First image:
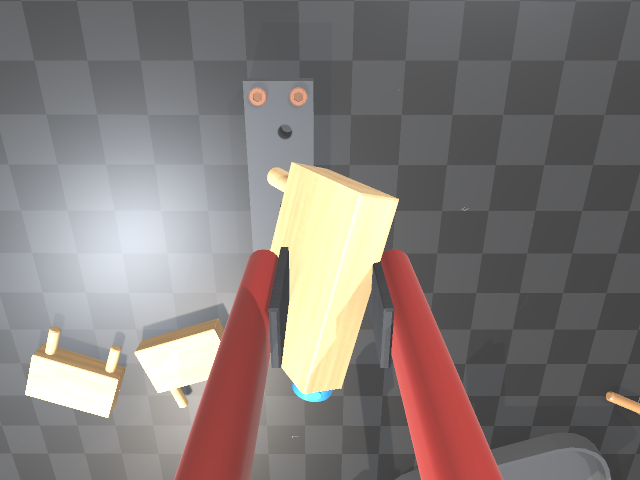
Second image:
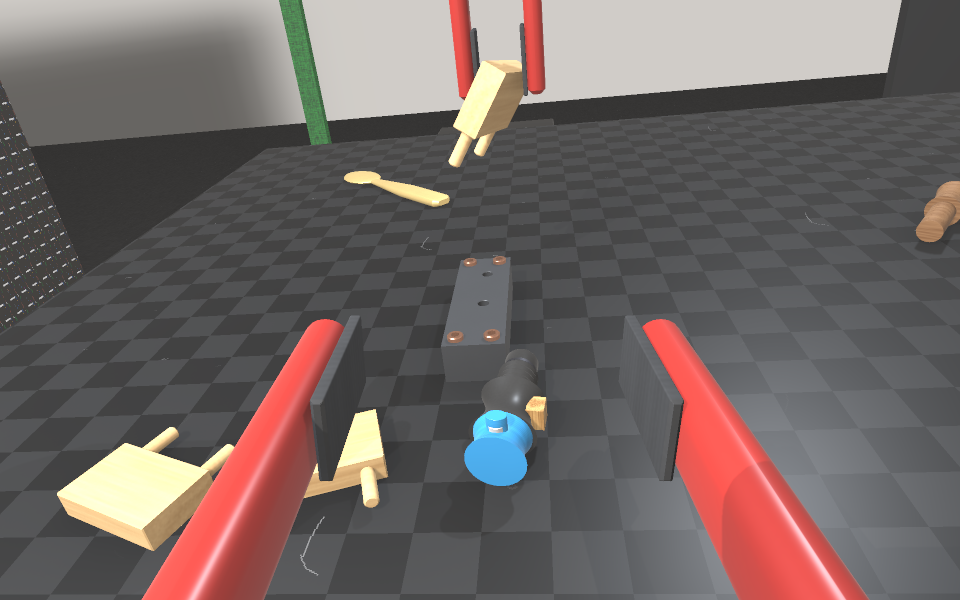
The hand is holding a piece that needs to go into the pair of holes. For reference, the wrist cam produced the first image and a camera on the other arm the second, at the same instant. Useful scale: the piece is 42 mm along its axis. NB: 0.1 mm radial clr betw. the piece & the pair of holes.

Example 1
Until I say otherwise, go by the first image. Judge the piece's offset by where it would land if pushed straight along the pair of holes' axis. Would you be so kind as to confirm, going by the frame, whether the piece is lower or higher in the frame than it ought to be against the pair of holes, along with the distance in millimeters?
Lower, 0.8 mm
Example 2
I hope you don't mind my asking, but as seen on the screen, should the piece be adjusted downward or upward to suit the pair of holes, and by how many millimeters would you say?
Upward, 0.8 mm
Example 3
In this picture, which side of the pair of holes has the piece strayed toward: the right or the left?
It has strayed toward the left.
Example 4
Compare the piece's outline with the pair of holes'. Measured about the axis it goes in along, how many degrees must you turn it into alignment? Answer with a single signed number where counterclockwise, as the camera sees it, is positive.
+17 degrees
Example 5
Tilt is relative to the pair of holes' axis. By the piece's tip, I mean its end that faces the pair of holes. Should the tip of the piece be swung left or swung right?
It should be swung right.
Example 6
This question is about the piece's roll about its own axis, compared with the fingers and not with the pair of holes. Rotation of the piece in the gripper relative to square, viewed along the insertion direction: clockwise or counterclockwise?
Clockwise
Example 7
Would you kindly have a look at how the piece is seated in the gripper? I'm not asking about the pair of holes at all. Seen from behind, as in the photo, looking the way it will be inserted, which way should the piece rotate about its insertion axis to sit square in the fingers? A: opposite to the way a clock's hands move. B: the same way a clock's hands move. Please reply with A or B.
A
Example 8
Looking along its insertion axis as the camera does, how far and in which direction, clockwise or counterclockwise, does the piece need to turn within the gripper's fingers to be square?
It needs to turn 17° counterclockwise in the fingers.
